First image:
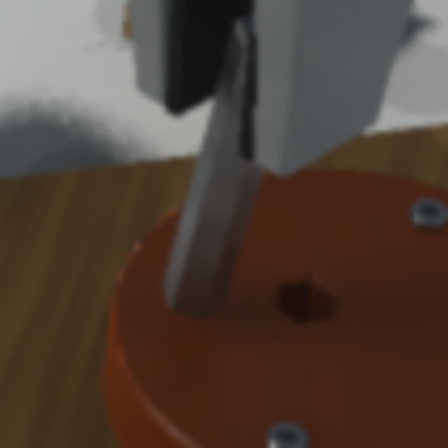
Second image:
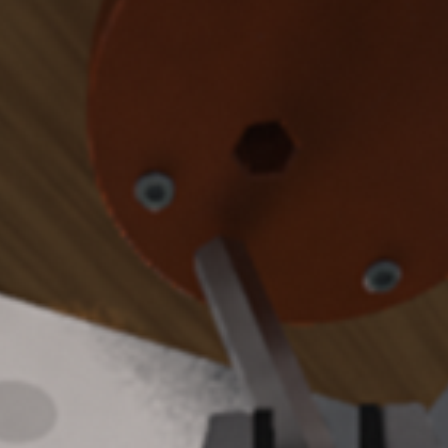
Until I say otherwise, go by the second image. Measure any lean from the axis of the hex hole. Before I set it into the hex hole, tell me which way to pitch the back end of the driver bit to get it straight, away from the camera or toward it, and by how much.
Toward the camera by 6°
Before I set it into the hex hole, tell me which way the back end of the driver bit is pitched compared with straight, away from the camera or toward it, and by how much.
Away from the camera by 6°
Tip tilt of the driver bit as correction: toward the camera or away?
As correction, the tip should be tilted 6° away from the camera.
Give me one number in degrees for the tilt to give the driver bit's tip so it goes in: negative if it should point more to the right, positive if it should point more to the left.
-10°
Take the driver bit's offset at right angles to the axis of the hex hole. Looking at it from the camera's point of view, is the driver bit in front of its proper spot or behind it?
behind
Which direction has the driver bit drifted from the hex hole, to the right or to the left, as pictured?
It has drifted to the left.
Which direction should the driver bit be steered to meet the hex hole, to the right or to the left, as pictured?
It should be steered to the right.
